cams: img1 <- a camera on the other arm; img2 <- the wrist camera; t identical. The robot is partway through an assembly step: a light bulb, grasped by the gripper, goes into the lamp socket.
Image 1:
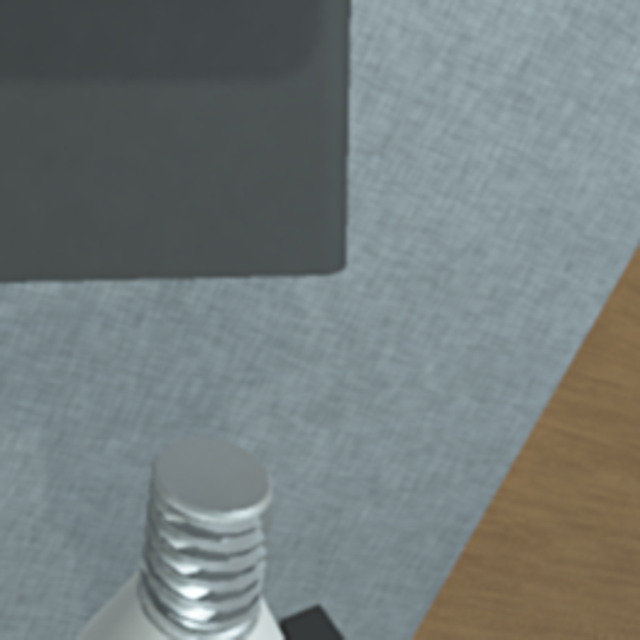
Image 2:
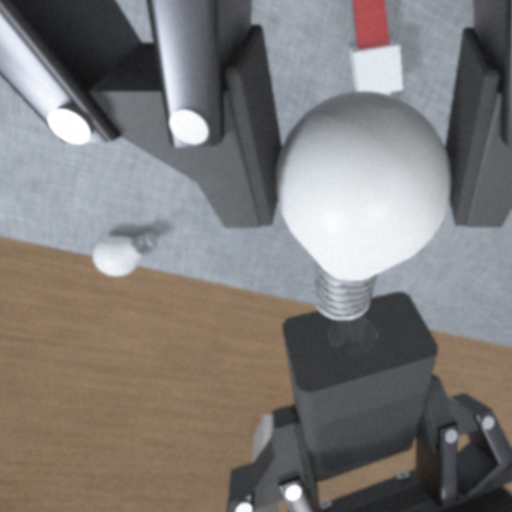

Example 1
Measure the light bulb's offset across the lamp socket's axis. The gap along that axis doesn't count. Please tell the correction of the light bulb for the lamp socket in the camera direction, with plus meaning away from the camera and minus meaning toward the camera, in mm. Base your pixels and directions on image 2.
+8.9 mm
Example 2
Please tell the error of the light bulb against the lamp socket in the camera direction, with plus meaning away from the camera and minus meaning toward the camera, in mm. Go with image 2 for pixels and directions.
-8.9 mm
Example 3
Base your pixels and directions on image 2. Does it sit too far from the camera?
No.
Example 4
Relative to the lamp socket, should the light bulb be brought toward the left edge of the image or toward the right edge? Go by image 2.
It should be brought toward the right edge.
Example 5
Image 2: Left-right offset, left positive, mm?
3.1 mm
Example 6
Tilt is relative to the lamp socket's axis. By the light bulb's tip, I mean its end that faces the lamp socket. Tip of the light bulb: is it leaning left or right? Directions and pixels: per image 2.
Left.
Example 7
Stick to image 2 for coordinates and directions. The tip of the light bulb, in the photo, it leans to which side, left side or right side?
left
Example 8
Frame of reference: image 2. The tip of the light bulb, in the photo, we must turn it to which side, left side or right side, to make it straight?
right
